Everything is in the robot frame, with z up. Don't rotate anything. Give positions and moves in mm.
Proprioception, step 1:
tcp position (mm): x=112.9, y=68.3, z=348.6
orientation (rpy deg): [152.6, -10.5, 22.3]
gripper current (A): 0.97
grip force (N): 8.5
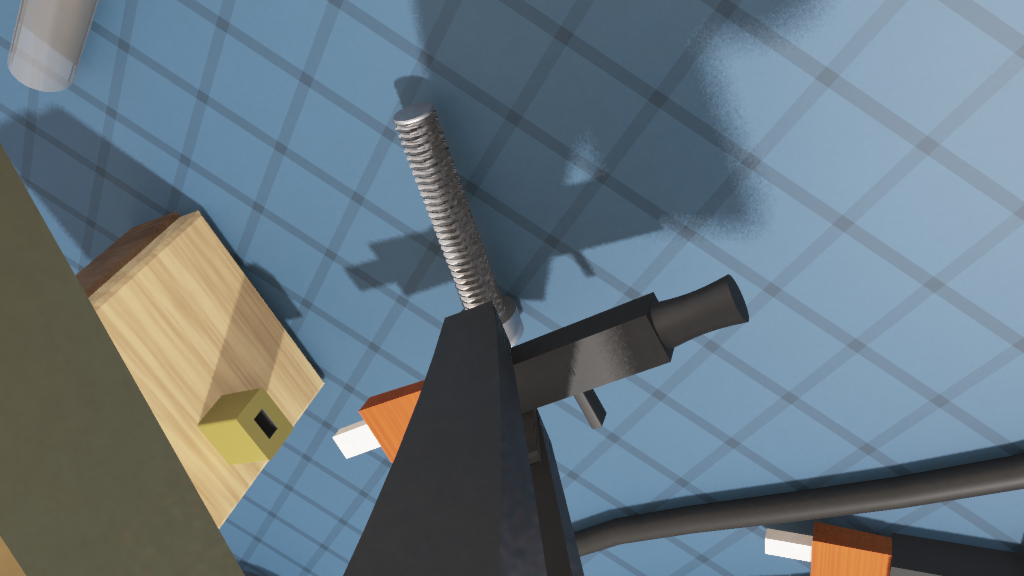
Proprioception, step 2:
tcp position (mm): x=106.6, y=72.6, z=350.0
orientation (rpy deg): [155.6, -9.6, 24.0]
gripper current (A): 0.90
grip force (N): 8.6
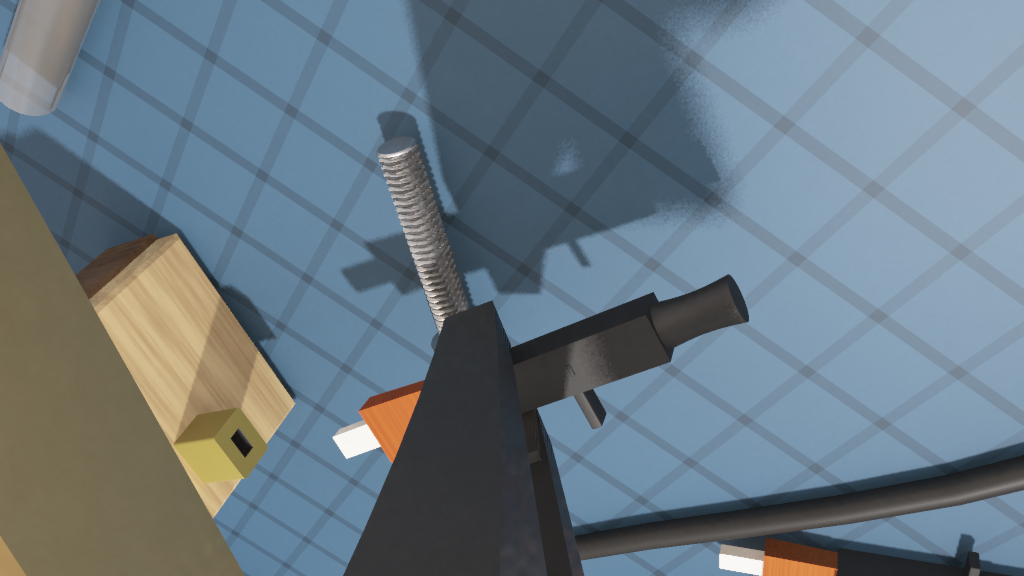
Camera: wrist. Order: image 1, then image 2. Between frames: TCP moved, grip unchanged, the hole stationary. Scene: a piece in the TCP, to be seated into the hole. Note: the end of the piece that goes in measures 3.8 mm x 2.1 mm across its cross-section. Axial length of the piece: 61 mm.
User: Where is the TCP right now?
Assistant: x=106.6, y=72.6, z=350.0
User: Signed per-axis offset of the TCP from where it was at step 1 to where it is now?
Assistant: x=-6.3, y=4.3, z=1.4
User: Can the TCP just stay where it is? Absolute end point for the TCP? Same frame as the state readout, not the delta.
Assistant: x=106.6, y=72.6, z=350.0
